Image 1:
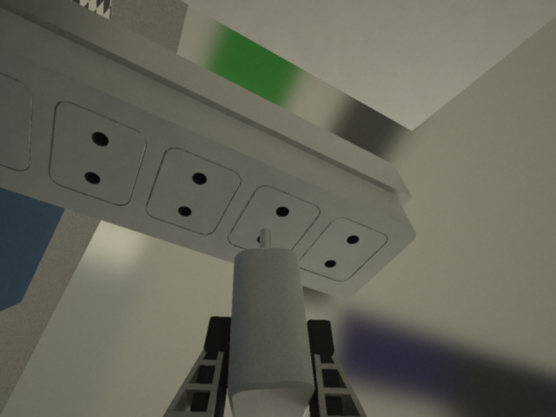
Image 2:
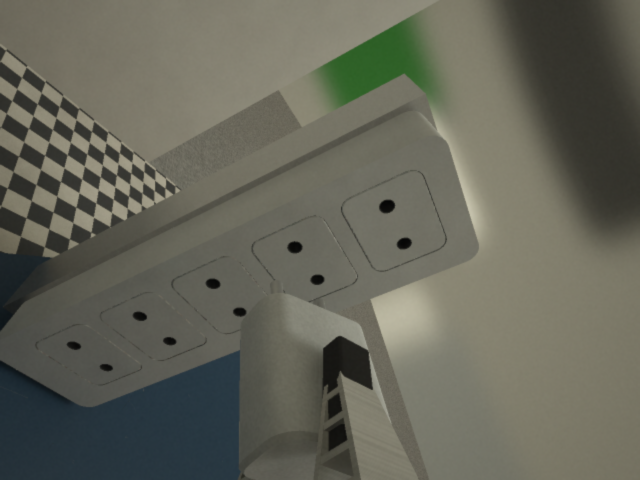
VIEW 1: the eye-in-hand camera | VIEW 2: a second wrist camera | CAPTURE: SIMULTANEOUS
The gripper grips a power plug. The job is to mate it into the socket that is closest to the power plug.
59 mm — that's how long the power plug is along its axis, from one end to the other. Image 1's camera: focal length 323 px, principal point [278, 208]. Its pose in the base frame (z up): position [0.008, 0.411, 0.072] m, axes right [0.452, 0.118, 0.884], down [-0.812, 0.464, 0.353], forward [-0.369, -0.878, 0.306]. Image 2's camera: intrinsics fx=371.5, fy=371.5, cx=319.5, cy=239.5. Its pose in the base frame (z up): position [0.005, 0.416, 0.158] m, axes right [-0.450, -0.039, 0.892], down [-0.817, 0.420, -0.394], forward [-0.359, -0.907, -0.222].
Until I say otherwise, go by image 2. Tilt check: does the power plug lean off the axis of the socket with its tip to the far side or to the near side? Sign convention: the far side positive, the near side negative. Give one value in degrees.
-1
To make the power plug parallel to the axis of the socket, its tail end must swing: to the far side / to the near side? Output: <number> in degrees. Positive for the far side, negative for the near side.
-1
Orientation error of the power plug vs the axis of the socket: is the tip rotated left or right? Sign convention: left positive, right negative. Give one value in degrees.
6
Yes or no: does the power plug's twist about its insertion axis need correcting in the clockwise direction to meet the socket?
Yes
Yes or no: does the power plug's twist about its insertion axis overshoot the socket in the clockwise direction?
No
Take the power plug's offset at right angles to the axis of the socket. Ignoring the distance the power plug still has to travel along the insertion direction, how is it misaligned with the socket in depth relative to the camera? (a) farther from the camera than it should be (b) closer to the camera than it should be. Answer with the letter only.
a
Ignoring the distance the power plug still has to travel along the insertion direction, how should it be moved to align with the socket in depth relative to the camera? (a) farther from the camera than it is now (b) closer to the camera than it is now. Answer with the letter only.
b
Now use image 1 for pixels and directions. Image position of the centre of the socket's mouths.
[272, 226]
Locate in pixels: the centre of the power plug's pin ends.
[264, 246]
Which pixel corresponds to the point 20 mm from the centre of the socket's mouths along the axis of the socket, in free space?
[272, 259]
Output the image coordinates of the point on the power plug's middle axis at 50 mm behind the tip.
[269, 376]
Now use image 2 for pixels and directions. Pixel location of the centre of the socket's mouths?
[306, 264]
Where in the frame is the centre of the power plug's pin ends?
[297, 292]
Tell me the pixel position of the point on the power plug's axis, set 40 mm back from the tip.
[313, 394]
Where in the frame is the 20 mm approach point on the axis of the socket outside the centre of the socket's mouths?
[308, 300]
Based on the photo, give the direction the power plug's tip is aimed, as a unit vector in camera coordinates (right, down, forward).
[-0.16, -0.60, 0.78]
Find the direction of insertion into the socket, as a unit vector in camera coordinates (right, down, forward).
[-0.06, -0.59, 0.81]
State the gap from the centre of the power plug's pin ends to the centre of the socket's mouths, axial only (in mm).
14.6 mm
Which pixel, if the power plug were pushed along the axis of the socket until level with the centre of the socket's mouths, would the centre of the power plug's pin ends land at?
[297, 266]
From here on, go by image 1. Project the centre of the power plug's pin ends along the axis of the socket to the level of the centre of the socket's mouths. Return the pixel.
[265, 222]
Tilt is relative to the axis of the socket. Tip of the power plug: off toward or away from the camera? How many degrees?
Toward, 5°
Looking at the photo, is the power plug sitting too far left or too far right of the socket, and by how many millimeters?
Too far left, 3.2 mm
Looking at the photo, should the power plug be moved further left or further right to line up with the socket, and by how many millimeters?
Further right, 3.2 mm
